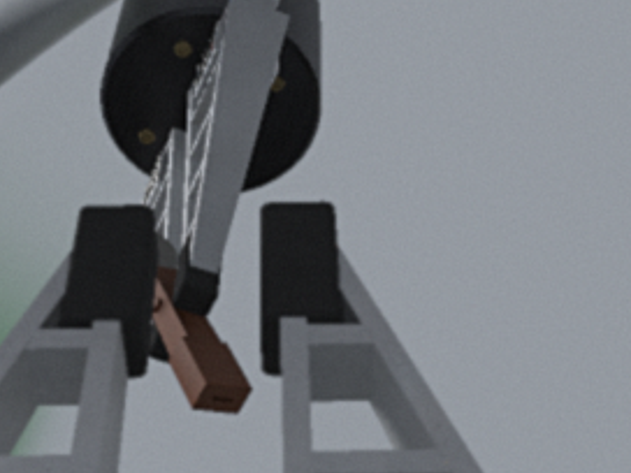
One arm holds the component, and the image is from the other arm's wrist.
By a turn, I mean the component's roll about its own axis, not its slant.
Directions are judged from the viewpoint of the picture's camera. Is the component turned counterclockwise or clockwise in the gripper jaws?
clockwise

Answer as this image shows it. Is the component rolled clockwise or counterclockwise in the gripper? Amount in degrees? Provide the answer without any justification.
clockwise, 8.6 degrees
